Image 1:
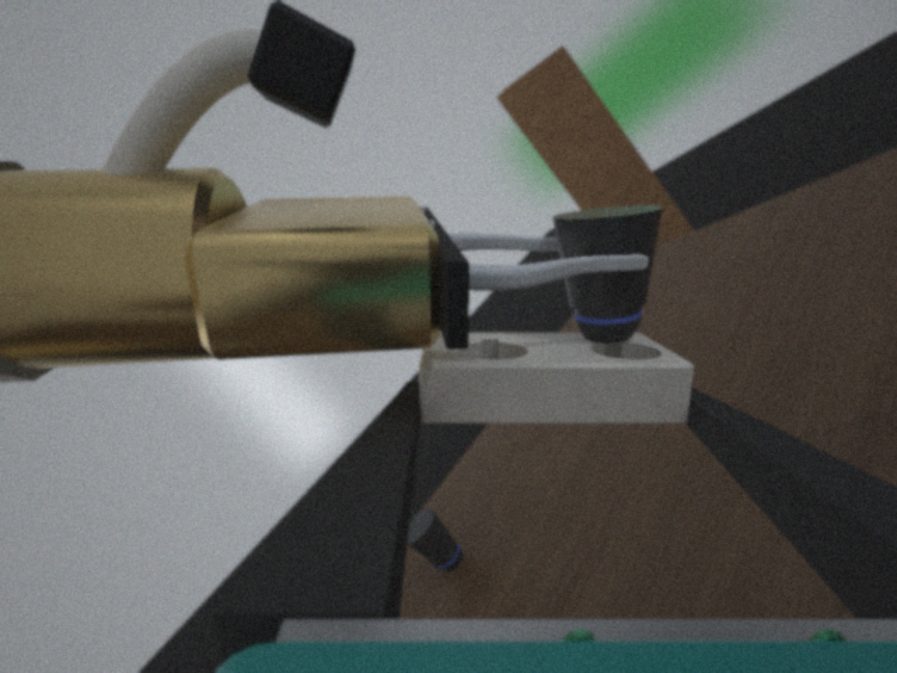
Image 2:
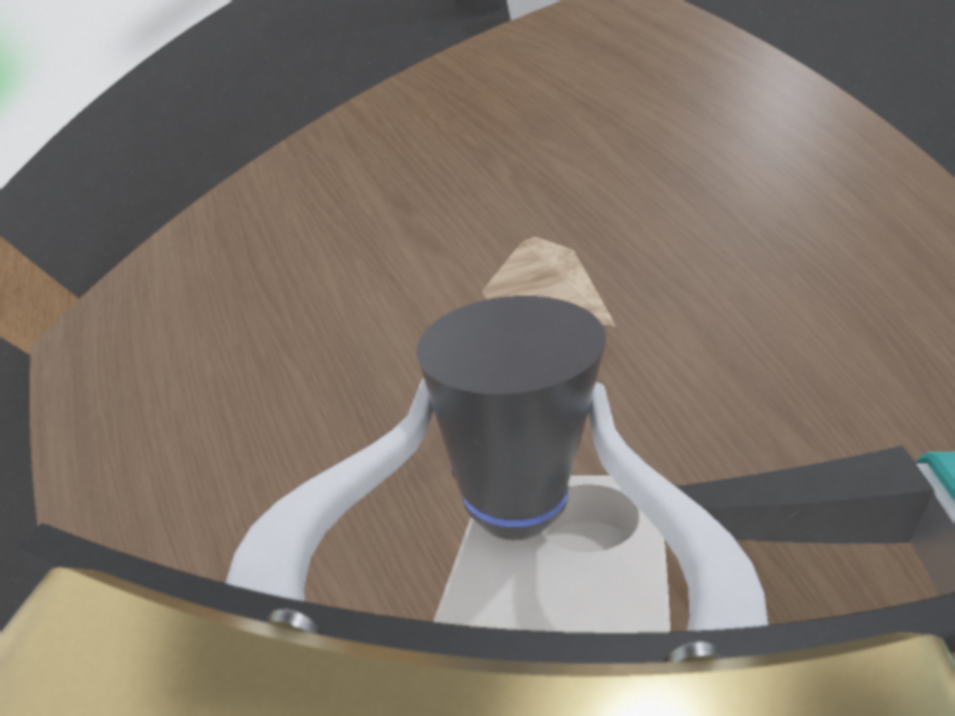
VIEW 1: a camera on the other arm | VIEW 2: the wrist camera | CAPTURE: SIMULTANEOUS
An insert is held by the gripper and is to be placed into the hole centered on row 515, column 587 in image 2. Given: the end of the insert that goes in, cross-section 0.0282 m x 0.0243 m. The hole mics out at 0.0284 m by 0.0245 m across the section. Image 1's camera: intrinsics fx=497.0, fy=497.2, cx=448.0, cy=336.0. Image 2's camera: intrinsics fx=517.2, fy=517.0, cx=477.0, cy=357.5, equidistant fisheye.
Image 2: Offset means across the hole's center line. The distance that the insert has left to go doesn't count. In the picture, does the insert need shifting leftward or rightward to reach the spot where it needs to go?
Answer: It needs shifting rightward.
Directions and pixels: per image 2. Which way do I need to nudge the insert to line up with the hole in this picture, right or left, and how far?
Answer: Right, 17 mm
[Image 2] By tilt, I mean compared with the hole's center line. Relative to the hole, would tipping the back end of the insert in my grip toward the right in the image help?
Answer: No
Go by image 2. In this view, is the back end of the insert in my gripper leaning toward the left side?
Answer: No
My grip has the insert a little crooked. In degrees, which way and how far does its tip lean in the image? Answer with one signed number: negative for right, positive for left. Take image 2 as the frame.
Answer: 4°
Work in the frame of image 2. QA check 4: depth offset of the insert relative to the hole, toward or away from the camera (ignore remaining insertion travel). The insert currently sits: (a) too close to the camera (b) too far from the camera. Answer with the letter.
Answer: b
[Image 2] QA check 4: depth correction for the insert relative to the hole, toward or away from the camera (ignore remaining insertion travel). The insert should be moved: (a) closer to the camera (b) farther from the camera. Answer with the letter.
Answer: a
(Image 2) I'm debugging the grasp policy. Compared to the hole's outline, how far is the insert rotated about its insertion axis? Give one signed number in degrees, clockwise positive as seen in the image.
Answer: 24°
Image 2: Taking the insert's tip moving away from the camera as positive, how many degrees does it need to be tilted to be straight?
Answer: -7°
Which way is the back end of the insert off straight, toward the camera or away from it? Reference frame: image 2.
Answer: Toward the camera, by 7°.
